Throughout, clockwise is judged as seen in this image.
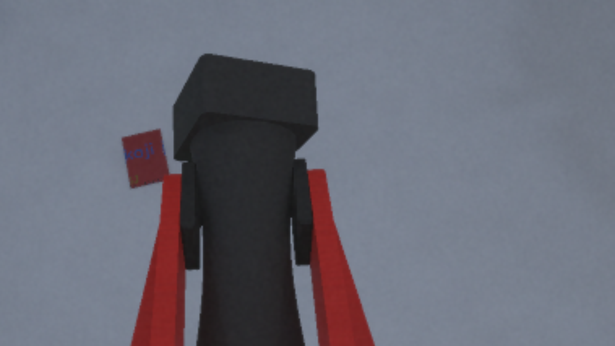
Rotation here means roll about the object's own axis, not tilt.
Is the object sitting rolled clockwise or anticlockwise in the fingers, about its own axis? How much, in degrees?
Clockwise, 20°
